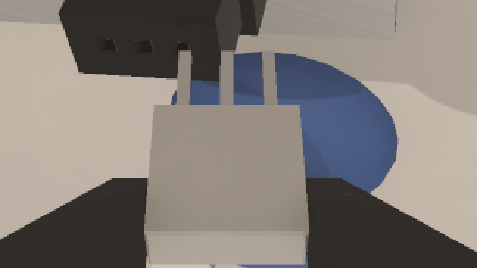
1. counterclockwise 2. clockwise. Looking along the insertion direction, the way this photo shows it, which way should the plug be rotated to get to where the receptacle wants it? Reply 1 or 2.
1
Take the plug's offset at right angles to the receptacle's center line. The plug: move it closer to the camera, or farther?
Farther
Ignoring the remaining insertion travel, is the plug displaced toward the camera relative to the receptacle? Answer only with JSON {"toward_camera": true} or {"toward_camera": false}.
{"toward_camera": true}
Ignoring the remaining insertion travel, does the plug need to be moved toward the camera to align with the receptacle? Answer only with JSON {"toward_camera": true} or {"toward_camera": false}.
{"toward_camera": false}
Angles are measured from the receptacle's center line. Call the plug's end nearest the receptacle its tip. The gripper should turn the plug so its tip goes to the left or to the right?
So the tip goes to the right.
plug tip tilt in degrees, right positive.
-12
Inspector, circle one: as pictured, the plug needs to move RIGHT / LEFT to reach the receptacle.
Left
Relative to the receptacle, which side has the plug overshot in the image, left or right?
Right
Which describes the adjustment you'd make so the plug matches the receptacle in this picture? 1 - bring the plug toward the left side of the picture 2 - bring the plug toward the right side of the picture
1
